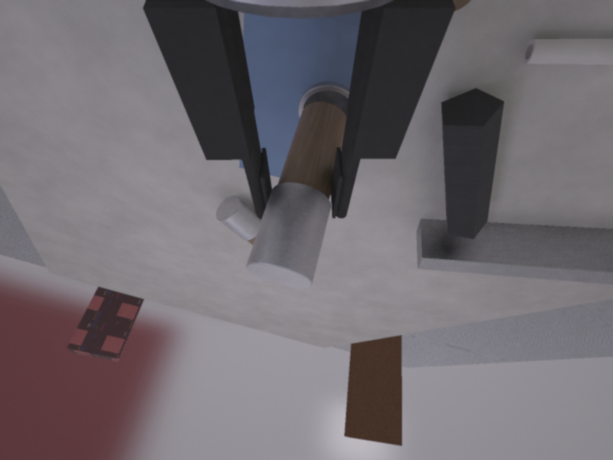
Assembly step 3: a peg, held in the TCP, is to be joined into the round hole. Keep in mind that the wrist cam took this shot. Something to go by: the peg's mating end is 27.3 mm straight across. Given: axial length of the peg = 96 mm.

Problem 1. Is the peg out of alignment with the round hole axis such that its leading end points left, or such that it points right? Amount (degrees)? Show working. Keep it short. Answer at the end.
Leading end at (324, 118)
50 mm back along its center line: (303, 191)
If it were straight, that would be at (312, 186)
The difference has a component of 8.5 px left
At about 1.99 px/mm, that's 8.5 / 1.99 = 4.3 mm
Its rear end leans asin(4.3 / 50) = 5° that way, so its leading end points right
Final answer: right, 5°
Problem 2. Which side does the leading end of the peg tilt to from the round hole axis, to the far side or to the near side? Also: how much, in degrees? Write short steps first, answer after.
If it were straight, the peg would be seen about 40° from end-on
It's seen about 47° from end-on
Its rear end leans 47 - 40 = 7° to the far side, so its leading end points to the near side
Final answer: near side, 7°
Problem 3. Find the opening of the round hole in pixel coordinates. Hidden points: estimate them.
(328, 114)
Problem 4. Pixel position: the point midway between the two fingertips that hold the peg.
(301, 205)
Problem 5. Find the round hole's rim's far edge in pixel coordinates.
(325, 133)
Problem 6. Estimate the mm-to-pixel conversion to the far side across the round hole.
1.4
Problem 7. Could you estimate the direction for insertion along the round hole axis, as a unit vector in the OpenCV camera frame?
[0.15, -0.85, 0.50]
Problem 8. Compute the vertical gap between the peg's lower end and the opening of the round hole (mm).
4.1 mm
